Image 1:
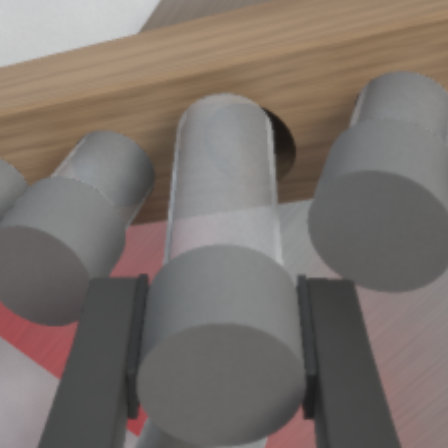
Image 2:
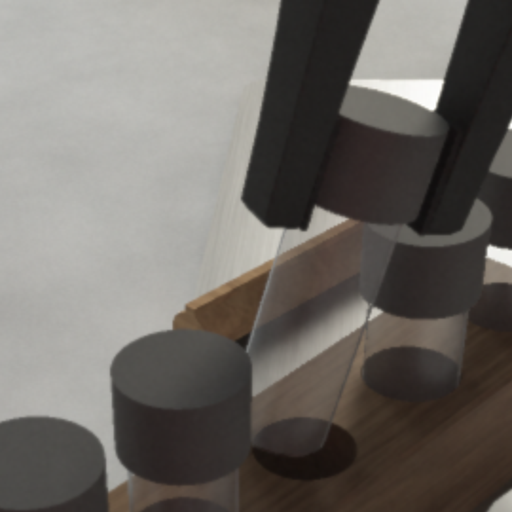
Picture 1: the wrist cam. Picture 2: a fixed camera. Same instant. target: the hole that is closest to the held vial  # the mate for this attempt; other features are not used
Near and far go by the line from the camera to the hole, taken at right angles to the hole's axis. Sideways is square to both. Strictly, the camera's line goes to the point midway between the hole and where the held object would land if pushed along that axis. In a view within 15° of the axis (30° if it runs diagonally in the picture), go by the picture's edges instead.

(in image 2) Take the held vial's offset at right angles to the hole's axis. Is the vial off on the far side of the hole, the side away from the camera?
Yes
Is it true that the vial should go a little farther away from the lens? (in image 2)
No
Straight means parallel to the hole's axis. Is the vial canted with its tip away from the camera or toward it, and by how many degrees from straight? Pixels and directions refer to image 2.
Tip toward the camera, 8°
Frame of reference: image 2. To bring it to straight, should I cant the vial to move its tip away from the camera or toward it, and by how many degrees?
Tip away from the camera, 8°
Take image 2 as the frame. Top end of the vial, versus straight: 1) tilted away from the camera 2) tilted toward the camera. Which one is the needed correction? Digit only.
2
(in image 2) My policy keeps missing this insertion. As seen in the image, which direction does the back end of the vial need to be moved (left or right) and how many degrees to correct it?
Left, 14 degrees
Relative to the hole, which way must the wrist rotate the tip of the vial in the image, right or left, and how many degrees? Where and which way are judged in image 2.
Right, 14 degrees
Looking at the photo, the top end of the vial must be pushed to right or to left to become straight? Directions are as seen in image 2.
left
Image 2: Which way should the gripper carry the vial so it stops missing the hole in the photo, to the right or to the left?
It should carry it to the right.
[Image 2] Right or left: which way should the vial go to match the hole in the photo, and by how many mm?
Right, 5.3 mm
